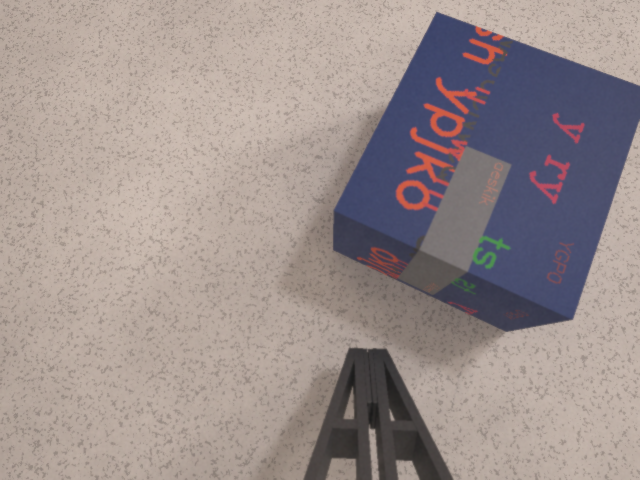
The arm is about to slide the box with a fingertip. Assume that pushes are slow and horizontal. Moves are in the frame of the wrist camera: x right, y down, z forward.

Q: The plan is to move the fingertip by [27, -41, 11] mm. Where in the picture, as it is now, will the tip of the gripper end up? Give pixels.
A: [447, 218]

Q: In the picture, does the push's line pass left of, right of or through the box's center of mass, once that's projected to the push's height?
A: Through it

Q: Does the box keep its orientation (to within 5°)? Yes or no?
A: Yes

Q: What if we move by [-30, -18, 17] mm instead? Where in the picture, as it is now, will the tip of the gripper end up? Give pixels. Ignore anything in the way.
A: [269, 290]
